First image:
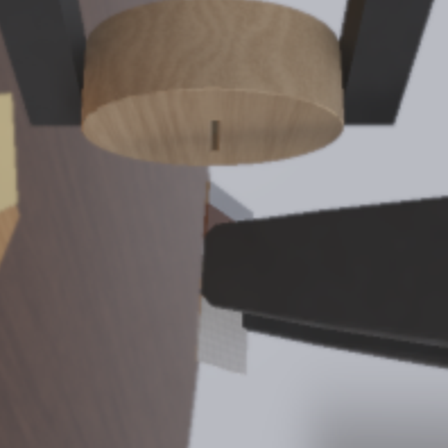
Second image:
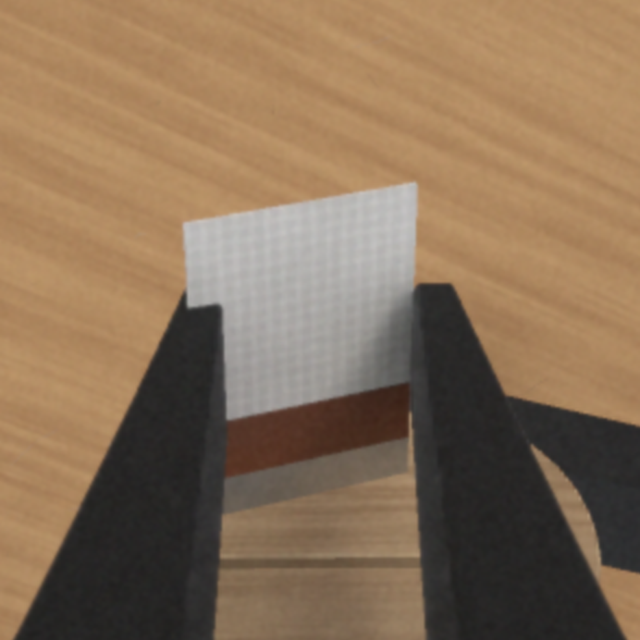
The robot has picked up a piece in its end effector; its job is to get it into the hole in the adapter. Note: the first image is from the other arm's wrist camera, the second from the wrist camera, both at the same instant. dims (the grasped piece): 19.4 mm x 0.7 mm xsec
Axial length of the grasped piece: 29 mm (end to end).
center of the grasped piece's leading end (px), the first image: (231, 197)
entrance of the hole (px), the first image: (214, 137)
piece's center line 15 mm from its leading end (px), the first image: (226, 280)
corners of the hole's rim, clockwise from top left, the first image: (211, 121), (218, 121), (218, 151), (211, 151)
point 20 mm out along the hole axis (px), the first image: (214, 245)
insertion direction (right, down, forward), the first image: [0.00, -0.94, 0.33]
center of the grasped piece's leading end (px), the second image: (304, 493)
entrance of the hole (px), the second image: (317, 560)
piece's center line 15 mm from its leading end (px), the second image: (303, 354)
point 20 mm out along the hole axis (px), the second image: (294, 396)
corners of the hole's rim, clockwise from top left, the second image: (214, 556), (424, 555), (423, 565), (211, 566)
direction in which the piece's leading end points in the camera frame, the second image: [0.00, 0.85, 0.52]
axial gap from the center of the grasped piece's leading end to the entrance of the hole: 11.4 mm
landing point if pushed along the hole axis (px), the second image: (317, 584)
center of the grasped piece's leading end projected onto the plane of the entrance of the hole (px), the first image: (230, 137)
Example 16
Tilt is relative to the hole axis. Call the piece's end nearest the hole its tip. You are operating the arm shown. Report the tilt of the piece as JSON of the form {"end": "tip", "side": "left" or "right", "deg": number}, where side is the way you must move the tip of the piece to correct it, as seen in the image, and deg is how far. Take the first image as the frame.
{"end": "tip", "side": "left", "deg": 3.4}
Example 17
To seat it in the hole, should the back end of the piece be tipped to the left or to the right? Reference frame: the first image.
right
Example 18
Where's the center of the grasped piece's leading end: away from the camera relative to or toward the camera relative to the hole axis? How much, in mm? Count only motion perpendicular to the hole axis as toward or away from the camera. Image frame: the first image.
toward, 0.3 mm
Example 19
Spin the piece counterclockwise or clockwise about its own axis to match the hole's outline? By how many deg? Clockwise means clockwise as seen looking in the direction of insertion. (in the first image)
clockwise, 25.3 degrees
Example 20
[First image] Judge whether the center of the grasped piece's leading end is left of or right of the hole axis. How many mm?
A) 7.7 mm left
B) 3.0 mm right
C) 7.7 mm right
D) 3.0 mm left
B
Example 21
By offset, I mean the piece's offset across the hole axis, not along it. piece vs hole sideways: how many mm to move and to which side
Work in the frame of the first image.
3.0 mm, left
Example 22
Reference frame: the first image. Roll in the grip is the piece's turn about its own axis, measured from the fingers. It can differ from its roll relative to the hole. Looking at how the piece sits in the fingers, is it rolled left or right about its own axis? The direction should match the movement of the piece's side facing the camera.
left
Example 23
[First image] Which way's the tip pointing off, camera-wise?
Away from the camera.
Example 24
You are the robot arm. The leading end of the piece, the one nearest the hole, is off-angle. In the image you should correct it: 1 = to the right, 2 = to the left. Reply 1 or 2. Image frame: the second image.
1
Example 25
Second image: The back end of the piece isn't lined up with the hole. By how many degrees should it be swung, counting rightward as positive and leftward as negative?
-6.1°
